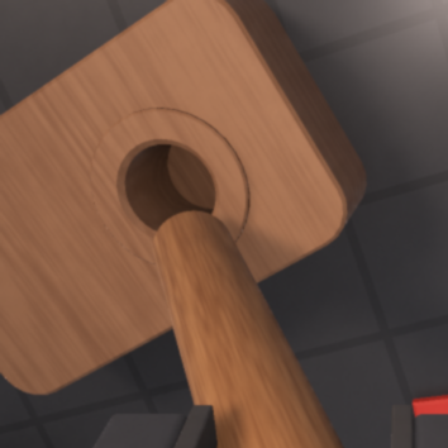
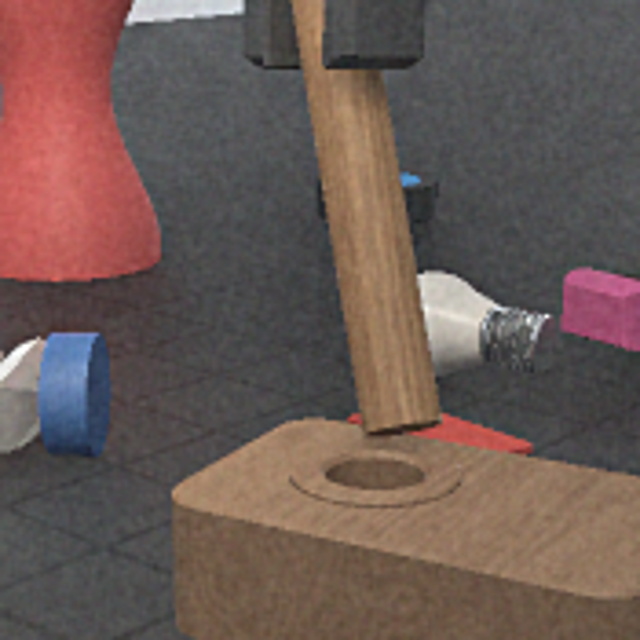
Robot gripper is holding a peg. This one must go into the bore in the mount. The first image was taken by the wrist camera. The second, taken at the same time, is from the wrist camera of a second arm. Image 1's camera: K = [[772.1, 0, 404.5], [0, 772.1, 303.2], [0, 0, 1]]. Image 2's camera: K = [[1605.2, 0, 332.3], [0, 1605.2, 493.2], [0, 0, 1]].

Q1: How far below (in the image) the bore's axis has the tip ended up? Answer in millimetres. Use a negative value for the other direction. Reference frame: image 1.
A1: 9
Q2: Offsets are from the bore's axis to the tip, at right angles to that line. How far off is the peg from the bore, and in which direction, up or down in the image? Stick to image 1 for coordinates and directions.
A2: 9 mm down
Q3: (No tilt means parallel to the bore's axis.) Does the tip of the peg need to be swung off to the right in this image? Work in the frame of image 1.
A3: Yes.
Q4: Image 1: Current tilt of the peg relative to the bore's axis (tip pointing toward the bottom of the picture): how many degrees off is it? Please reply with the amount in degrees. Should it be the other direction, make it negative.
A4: -5
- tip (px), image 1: [193, 248]
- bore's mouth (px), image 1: [167, 192]
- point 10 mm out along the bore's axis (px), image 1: [143, 207]
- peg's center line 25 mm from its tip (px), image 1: [218, 311]
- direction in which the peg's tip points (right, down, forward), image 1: [-0.37, -0.42, 0.83]
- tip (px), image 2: [403, 429]
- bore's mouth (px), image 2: [375, 469]
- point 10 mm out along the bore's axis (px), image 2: [376, 410]
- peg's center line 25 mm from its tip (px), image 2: [378, 282]
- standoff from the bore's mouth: 4 mm
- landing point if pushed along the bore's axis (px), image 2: [402, 451]
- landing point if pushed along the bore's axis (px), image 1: [200, 241]
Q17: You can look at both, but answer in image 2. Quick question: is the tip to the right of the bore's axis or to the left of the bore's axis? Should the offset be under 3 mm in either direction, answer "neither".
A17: right
